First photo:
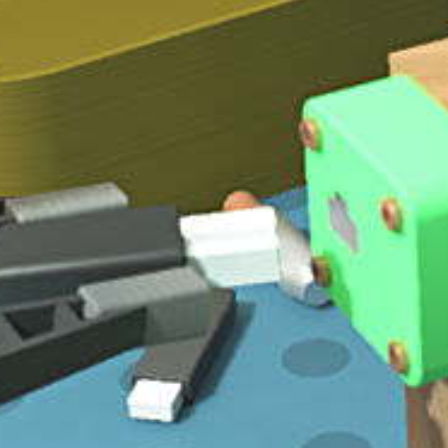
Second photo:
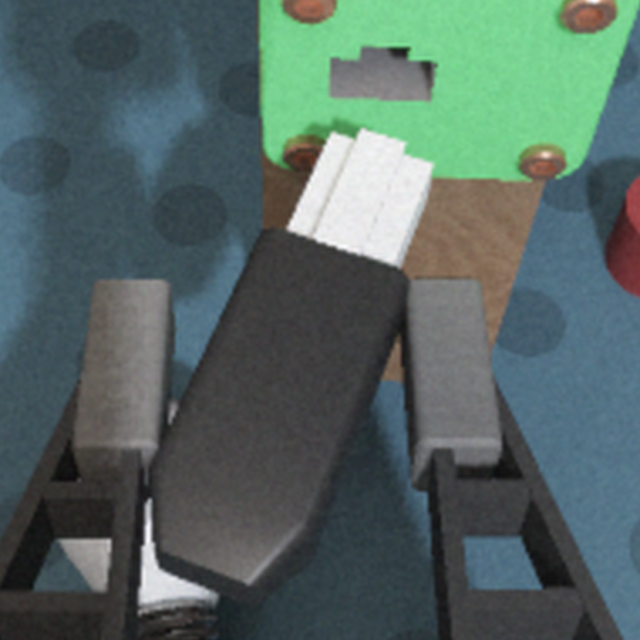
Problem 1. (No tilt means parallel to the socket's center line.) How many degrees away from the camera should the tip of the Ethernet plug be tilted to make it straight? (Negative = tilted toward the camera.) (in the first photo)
15.9°
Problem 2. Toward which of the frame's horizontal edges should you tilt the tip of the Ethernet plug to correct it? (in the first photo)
Toward the top edge
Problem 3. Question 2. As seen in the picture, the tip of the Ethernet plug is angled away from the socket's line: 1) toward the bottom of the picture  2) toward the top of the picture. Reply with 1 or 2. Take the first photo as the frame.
1
